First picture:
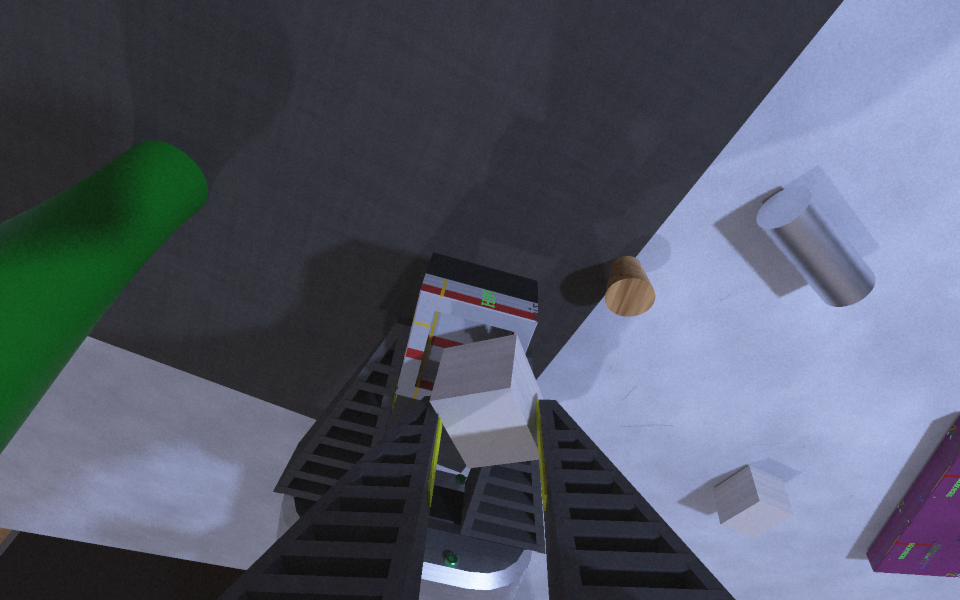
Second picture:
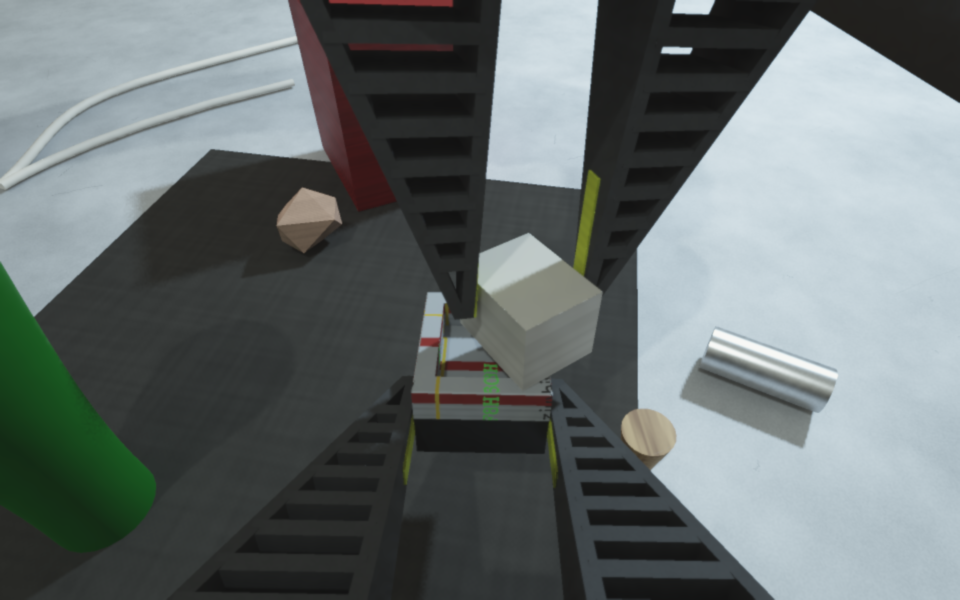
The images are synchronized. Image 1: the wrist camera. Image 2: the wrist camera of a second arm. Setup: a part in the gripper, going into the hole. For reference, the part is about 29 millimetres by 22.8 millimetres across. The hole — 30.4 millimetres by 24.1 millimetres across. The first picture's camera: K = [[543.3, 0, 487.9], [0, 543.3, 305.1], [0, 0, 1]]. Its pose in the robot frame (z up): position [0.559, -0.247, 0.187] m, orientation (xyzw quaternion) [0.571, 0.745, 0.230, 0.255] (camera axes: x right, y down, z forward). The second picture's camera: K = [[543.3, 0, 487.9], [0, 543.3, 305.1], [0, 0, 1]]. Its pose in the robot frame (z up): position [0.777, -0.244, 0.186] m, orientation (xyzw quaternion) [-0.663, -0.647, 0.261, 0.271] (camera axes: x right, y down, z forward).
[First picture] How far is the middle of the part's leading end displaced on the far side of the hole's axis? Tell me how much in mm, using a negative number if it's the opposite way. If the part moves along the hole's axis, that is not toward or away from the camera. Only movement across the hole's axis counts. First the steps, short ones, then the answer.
The first picture: leading end at (496, 376), hole at (462, 360)
The second picture: leading end at (524, 337), hole at (483, 337)
Let g be the gap along the axis, d the offset away from the first picture's camera, and s the offset to the right in the first picture
s ≈ 10.8 mm
In the first picture it looks 3.0 mm out along the axis: 0.63 g + 0.78 d - 0.04 s = 3.0
In the second picture it looks 0.4 mm out along the axis: 0.75 g - 0.66 d + 0.1 s = 0.4
Solving: g = 1.7 mm, d = 3.0 mm
Answer: +3.0
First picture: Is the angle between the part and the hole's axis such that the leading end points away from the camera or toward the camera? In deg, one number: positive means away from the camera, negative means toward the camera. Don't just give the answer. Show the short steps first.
If it were straight, the part would be seen about 40° from end-on
It's seen about 45° from end-on
Its back end leans 45 - 40 = 5° away from the camera, so its leading end points toward the camera
Answer: -5
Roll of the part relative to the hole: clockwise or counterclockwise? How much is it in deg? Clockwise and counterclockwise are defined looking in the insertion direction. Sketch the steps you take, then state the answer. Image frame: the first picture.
Across its leading end, its midline runs from (461, 382) to (531, 370)
Matched to the hole, that would run from (460, 366) to (531, 386)
So it's rolled about 35° counterclockwise
Answer: Counterclockwise, 35°
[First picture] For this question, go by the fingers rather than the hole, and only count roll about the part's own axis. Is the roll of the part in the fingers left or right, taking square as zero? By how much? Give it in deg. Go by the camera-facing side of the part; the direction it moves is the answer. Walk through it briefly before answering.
Across its leading end, its midline runs from (461, 382) to (531, 370)
Square in the fingers, that would run from (459, 372) to (533, 380)
So it's rolled about 21° left
Answer: Left, 21°
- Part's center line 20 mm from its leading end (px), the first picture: (488, 427)
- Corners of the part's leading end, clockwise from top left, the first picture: (444, 348), (516, 333), (545, 403), (477, 413)
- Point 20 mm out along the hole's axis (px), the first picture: (454, 406)
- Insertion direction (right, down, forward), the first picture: [0.07, -0.54, 0.84]
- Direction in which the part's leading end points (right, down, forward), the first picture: [0.12, -0.60, 0.79]
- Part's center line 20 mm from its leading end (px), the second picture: (527, 281)
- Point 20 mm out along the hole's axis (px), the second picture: (484, 278)
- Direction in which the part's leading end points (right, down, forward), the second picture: [0.01, 0.73, 0.68]
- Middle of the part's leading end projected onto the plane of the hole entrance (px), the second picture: (523, 341)
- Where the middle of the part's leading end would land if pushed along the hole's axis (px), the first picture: (496, 372)
